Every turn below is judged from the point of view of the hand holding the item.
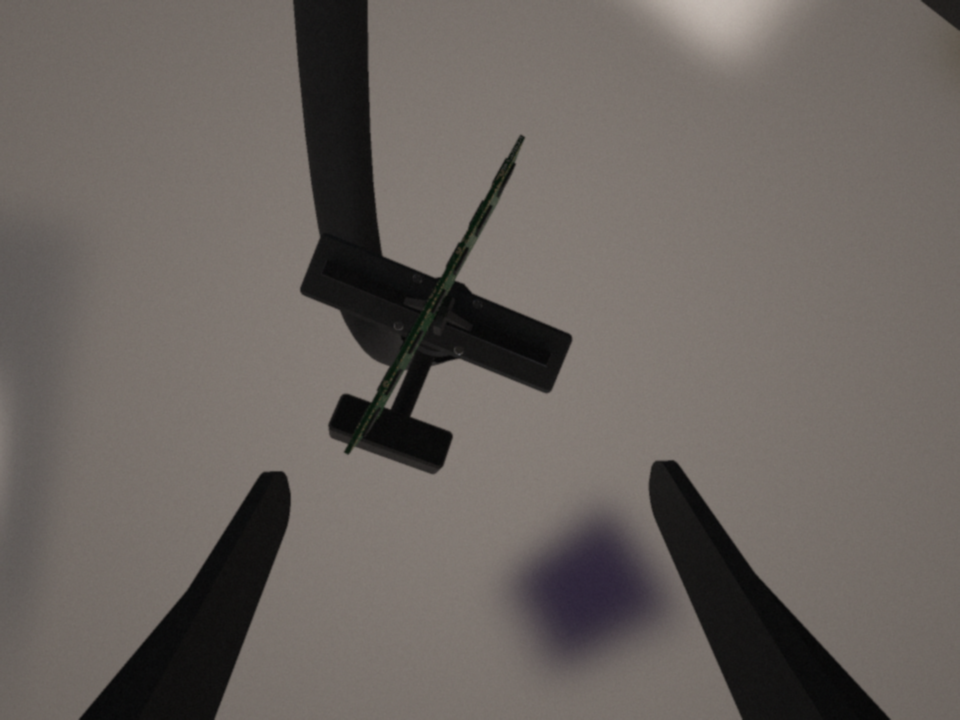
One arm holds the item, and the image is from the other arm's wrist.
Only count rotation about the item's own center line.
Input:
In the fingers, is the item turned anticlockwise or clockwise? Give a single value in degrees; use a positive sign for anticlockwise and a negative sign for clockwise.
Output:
7
